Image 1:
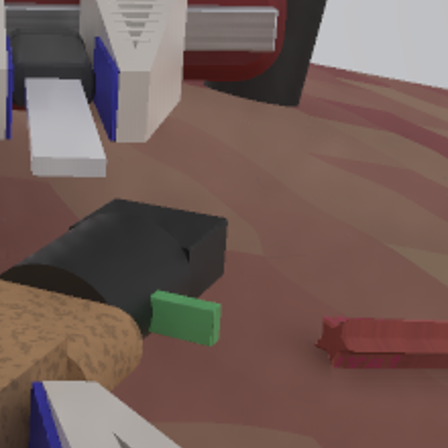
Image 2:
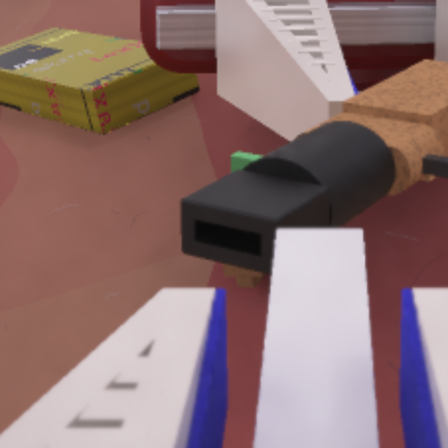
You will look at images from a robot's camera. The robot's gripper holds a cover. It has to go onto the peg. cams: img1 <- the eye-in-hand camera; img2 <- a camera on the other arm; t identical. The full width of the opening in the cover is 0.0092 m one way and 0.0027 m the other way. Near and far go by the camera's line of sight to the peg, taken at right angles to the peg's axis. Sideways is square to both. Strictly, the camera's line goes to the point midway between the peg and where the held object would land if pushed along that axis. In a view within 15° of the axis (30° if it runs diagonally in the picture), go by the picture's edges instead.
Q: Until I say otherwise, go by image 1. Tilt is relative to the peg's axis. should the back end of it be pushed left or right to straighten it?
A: right
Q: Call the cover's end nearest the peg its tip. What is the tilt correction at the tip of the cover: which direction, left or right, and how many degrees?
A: Left, 27°
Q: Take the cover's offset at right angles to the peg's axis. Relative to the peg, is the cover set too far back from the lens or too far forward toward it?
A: Too far back from the lens, 7.9 mm.
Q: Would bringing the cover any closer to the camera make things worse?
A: No
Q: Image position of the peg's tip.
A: (69, 167)
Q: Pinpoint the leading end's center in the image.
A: (167, 235)
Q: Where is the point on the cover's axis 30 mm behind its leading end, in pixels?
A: (48, 325)
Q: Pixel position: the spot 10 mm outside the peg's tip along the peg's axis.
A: (74, 190)
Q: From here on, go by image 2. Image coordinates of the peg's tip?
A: (319, 239)
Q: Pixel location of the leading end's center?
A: (227, 237)
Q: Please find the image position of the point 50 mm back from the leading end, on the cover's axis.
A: (410, 125)
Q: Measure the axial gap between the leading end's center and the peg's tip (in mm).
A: 11.3 mm
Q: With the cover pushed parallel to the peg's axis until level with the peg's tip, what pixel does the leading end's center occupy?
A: (218, 280)
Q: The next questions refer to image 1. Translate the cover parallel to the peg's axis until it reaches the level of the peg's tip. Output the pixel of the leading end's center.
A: (155, 206)
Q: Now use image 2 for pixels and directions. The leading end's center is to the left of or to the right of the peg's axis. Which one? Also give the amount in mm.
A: Left, 9.9 mm
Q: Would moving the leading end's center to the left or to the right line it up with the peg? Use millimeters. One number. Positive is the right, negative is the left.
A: 9.9
